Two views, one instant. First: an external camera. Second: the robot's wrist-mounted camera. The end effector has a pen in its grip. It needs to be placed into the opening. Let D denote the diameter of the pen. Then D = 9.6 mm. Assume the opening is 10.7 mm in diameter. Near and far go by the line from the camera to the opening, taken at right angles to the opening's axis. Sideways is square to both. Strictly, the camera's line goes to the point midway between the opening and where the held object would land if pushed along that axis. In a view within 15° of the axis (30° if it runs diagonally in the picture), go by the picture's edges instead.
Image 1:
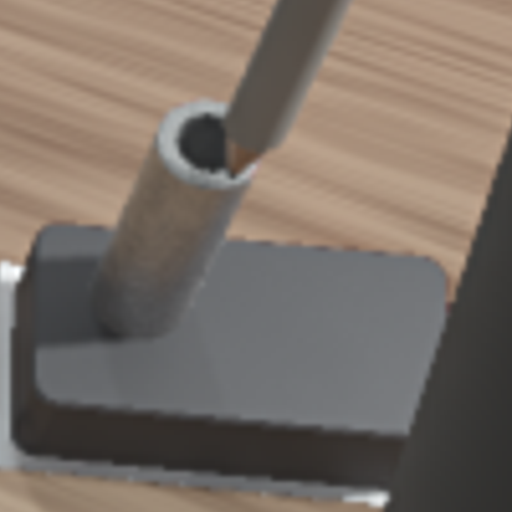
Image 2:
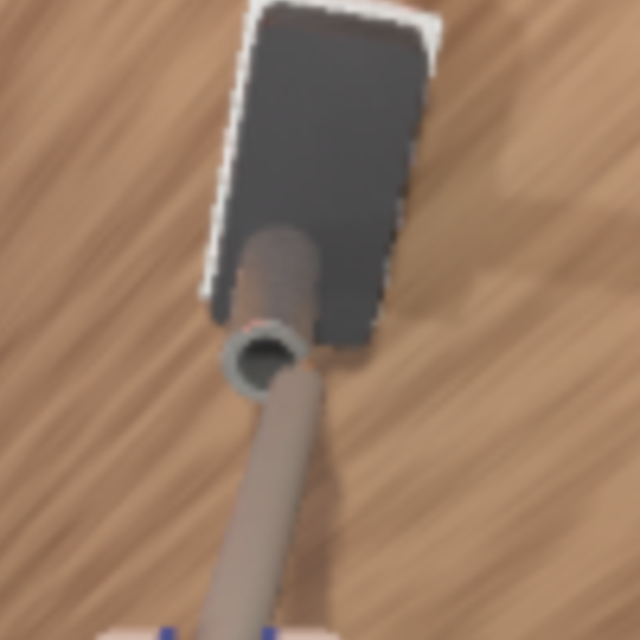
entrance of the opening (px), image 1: (210, 143)
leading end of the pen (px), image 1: (231, 178)
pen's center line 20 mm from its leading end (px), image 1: (267, 99)
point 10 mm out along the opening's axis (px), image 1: (226, 108)
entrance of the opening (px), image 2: (266, 363)
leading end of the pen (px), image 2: (306, 360)
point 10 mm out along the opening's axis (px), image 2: (262, 388)
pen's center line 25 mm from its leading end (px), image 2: (290, 421)
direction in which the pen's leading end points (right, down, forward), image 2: [0.13, -0.51, 0.85]
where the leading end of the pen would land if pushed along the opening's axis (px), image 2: (306, 357)
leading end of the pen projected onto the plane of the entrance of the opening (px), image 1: (228, 183)

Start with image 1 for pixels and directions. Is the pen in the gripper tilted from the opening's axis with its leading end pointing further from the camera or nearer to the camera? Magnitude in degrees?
4 deg nearer

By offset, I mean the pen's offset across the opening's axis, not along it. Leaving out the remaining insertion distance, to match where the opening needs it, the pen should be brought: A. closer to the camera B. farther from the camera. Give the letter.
B

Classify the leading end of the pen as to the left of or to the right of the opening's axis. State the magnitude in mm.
5.0 mm right

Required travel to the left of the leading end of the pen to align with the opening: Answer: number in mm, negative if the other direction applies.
5.0
